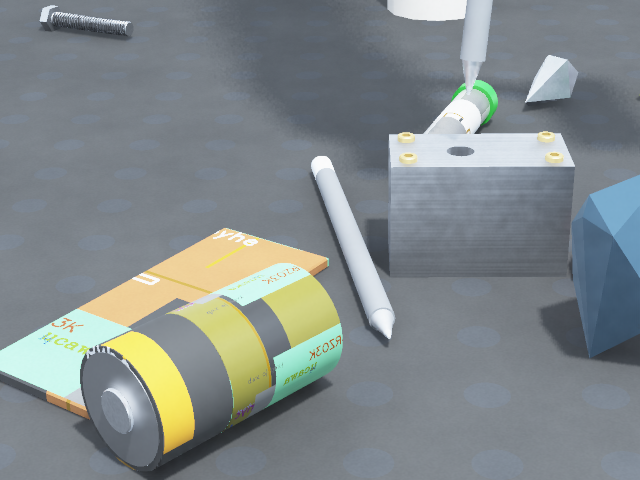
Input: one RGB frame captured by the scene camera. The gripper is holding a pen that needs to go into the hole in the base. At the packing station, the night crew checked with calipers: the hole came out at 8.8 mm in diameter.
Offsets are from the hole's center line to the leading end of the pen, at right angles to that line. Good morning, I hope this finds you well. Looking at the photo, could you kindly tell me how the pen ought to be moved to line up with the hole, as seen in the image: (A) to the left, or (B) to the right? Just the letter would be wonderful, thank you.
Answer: A

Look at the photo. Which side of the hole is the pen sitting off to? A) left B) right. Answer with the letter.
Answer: B

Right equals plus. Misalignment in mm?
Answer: 2 mm

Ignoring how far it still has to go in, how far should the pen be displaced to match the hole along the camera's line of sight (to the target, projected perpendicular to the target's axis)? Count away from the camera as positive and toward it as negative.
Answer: -3 mm

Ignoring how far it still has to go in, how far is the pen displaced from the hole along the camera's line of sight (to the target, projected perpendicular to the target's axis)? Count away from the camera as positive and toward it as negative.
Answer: +3 mm

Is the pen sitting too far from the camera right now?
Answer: Yes

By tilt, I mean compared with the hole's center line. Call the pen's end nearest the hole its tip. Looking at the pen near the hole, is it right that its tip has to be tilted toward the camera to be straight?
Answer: No

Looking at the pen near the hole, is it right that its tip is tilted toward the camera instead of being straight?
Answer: Yes

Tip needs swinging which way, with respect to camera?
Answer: Away from the camera.

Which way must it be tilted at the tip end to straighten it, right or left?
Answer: right

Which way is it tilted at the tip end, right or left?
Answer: left
